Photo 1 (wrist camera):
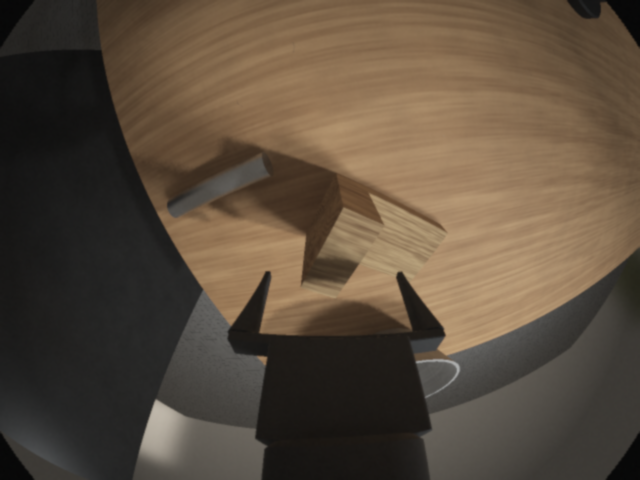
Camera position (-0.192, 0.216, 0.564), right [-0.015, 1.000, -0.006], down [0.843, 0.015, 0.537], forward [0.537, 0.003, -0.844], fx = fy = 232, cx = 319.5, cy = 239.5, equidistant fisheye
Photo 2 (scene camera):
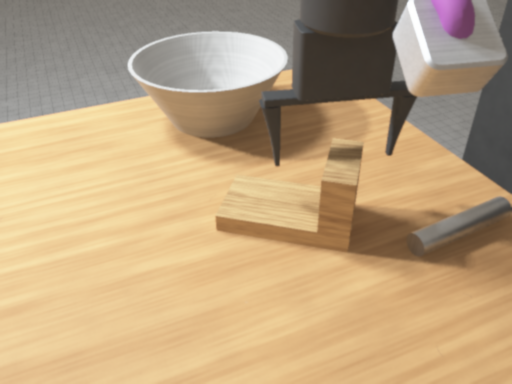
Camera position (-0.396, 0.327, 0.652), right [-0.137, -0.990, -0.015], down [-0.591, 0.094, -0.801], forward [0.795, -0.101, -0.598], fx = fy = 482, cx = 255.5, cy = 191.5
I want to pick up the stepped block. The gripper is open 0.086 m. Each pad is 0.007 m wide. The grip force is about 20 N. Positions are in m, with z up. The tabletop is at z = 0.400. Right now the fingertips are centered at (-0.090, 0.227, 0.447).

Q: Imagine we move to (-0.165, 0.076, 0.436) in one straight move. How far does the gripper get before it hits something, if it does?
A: About 0.036 m

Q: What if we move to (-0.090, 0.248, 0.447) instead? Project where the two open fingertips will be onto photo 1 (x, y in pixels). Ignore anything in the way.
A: (302, 275) and (423, 274)
